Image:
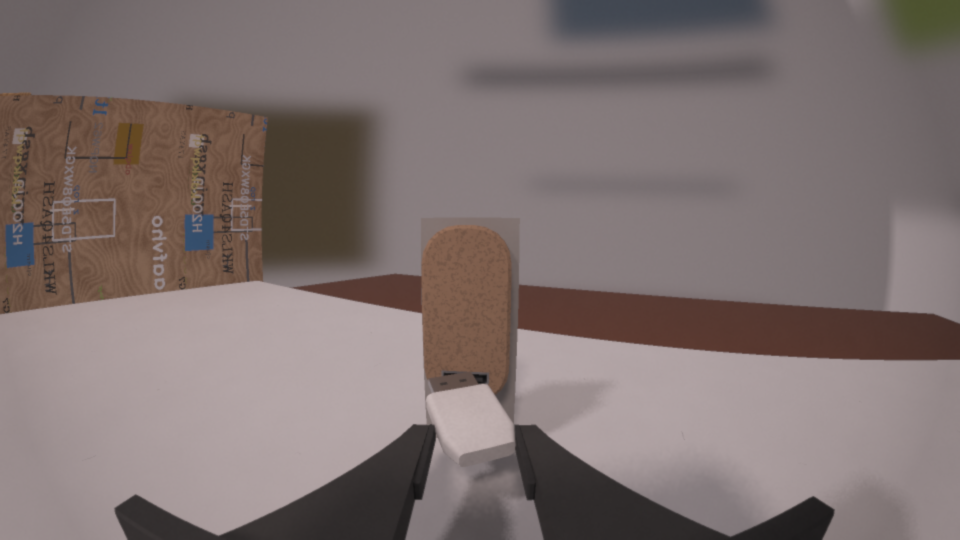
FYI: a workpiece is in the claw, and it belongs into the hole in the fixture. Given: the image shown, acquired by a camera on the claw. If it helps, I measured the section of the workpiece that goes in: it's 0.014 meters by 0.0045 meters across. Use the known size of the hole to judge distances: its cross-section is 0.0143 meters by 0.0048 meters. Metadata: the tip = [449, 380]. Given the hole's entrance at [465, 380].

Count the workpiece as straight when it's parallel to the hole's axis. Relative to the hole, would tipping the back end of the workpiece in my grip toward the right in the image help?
No
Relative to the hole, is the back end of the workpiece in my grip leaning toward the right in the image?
Yes
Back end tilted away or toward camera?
away
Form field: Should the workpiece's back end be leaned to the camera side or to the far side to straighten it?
The back end should be leaned 5° to the camera side.
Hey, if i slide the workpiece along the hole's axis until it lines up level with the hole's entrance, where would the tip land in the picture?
[451, 376]
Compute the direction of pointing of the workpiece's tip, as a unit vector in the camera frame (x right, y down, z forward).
[-0.35, -0.31, 0.89]
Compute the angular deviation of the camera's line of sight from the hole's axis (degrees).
25 deg
